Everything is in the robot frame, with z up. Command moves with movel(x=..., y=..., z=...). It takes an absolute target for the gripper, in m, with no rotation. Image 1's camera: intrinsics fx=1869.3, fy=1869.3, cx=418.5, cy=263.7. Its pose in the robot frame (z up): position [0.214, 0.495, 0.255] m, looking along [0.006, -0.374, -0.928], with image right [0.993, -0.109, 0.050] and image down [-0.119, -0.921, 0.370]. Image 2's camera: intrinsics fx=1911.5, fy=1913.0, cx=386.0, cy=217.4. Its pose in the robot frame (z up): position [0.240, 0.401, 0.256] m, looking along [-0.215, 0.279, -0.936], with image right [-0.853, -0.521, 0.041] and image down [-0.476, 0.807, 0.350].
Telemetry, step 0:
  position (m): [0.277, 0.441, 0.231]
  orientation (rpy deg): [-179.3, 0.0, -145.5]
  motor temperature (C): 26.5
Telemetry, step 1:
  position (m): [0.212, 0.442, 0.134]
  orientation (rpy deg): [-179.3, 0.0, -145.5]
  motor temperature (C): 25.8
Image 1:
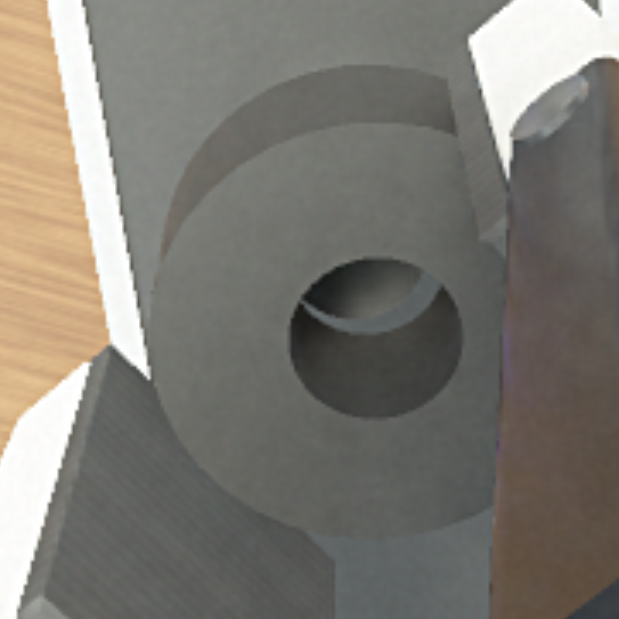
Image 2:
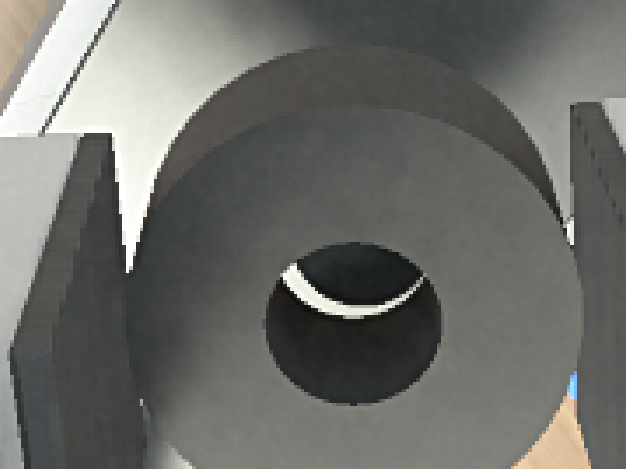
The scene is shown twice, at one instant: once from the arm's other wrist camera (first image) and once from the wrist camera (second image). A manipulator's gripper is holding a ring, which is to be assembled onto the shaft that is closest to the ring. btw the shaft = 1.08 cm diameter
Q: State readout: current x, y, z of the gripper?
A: [0.212, 0.442, 0.134]
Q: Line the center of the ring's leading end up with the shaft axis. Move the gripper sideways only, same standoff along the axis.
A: movel(x=0.211, y=0.442, z=0.134)
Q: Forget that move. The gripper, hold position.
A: movel(x=0.212, y=0.442, z=0.134)
